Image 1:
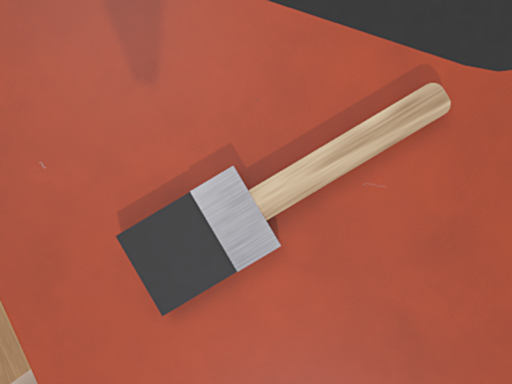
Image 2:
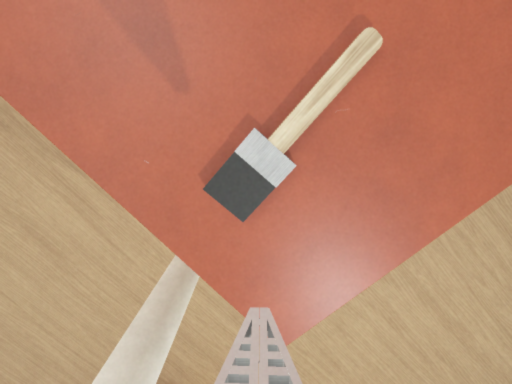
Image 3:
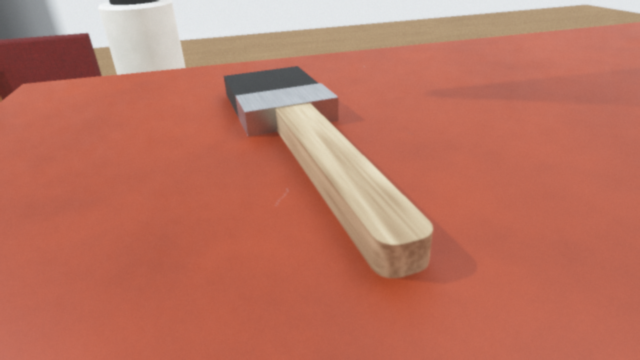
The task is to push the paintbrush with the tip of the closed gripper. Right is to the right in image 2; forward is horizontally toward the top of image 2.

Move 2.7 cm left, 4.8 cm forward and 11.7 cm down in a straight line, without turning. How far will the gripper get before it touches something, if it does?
About 12.3 cm
